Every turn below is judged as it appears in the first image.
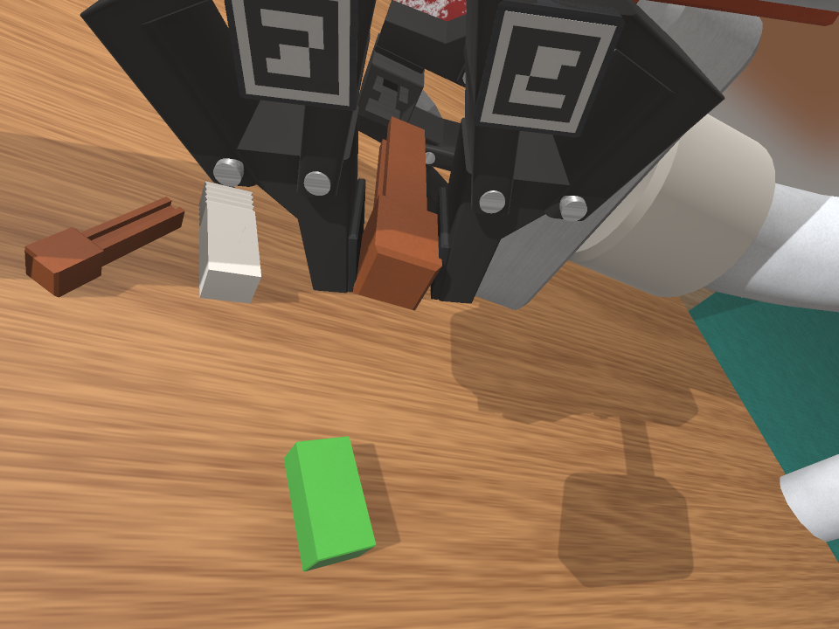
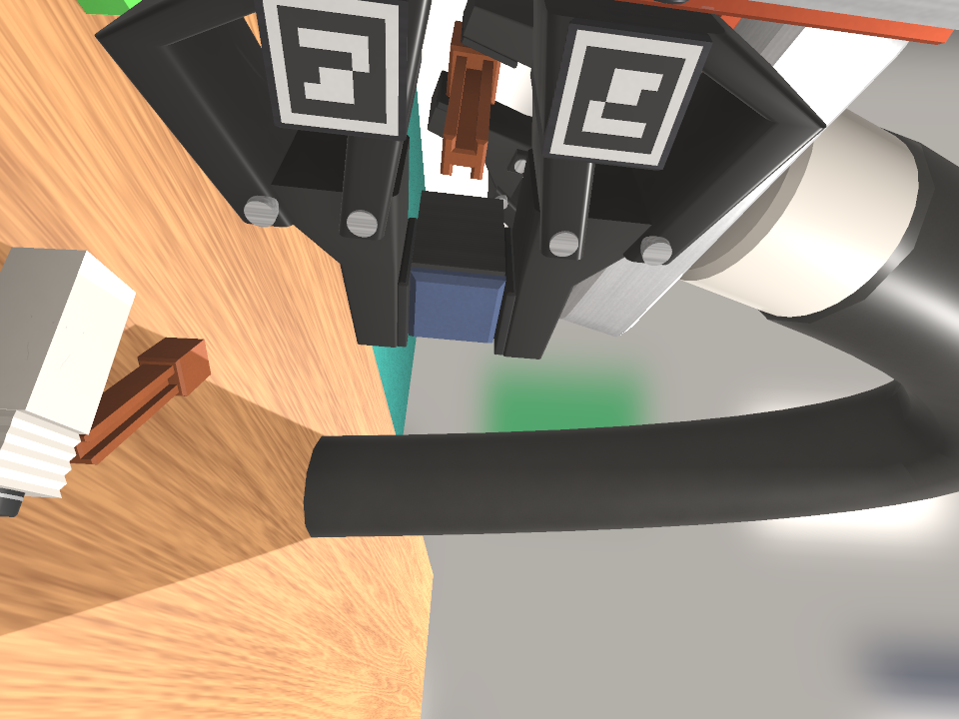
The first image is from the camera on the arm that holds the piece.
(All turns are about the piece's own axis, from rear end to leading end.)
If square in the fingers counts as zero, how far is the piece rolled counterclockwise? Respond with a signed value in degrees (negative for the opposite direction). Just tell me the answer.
-16
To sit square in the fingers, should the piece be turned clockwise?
No
